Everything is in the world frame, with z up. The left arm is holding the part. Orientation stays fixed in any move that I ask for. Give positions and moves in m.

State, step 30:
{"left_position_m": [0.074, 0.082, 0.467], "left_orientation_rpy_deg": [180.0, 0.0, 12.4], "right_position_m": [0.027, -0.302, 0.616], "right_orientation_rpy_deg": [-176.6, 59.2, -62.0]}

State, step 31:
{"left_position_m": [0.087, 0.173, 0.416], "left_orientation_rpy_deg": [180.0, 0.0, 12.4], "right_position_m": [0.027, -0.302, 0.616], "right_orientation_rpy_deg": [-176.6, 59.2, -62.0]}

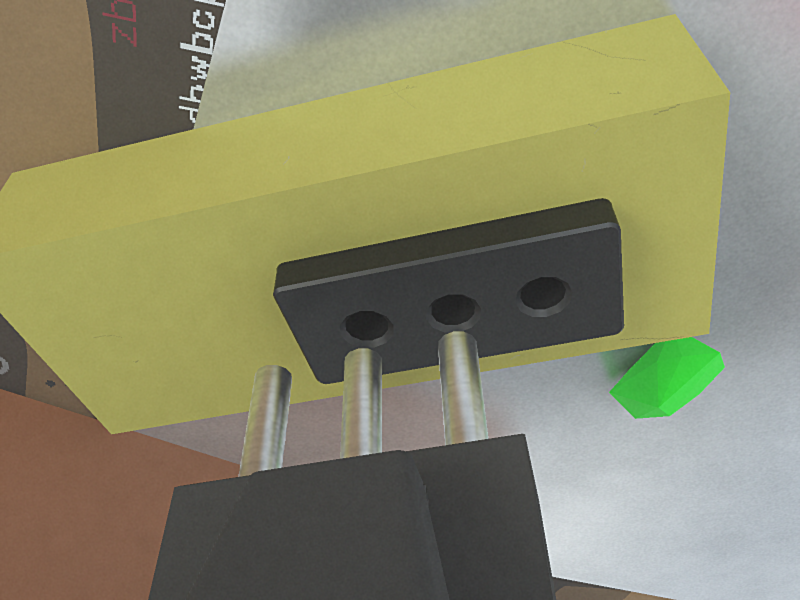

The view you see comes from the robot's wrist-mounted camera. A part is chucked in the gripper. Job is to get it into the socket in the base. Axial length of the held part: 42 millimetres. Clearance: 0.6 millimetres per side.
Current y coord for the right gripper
-0.302
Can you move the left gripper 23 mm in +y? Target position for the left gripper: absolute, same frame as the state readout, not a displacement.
[0.087, 0.196, 0.416]
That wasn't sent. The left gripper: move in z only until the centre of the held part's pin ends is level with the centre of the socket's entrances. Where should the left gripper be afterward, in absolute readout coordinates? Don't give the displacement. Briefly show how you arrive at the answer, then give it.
Now at [0.087, 0.173, 0.416]
Move by [0.000, 0.000, -0.008]
x: 0.087 + 0.000 = 0.087
y: 0.173 + 0.000 = 0.173
z: 0.416 - 0.008 = 0.408
Final answer: [0.087, 0.173, 0.408]
